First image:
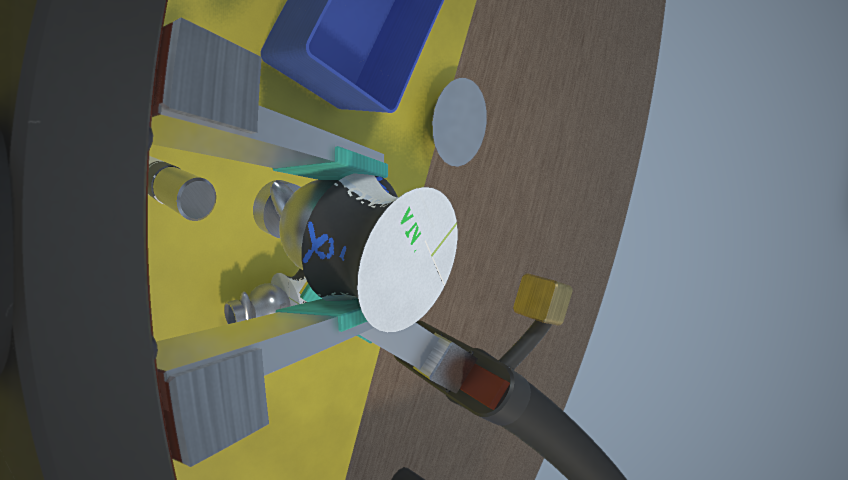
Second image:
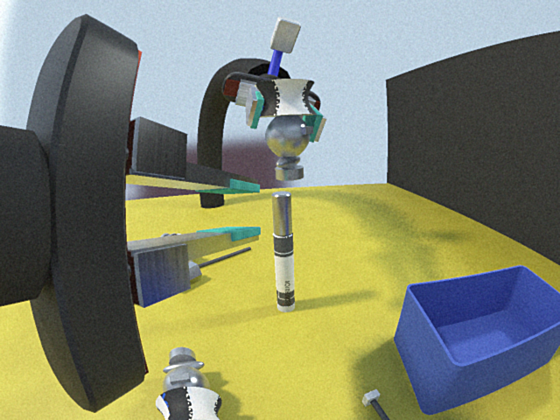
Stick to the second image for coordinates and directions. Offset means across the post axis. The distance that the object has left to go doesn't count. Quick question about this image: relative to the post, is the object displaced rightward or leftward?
It's displaced rightward.
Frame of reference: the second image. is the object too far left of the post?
no
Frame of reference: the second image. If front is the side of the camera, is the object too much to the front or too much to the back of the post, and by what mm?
Too much to the front, 28.5 mm.
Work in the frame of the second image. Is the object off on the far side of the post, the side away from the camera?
No
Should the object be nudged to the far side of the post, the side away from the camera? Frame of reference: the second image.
Yes
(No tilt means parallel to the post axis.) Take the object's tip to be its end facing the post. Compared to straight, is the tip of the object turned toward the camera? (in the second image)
No
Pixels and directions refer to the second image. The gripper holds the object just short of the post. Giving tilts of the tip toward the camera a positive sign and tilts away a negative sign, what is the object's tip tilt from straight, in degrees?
-3°
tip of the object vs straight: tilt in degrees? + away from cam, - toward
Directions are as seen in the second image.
+3°
